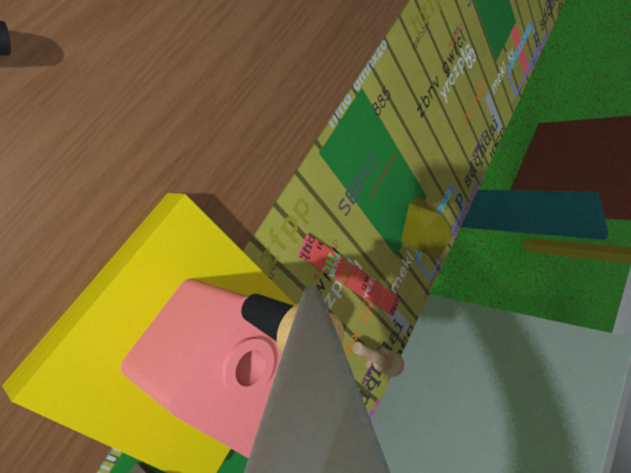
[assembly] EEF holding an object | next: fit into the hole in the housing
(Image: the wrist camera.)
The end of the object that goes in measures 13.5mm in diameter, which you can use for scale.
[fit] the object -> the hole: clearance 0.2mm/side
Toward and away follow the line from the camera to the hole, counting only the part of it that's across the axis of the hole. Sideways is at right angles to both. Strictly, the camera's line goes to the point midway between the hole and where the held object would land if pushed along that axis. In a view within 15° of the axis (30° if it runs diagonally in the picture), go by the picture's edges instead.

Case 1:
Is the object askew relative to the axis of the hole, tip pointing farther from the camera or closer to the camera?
closer

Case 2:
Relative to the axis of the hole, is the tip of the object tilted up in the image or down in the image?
up

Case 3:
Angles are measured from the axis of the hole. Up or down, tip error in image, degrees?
Up 4.6°

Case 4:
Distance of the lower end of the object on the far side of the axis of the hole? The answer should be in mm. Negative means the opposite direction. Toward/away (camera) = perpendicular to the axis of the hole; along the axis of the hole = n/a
-12.9
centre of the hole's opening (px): (250,368)
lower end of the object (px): (252,307)
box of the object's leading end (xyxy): [241, 293, 264, 321]
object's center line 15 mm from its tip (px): (279,320)
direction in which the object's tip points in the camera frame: [-0.71, -0.20, 0.68]
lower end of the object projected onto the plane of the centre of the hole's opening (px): (249,306)
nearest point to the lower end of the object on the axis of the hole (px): (254,370)
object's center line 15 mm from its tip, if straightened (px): (278,316)
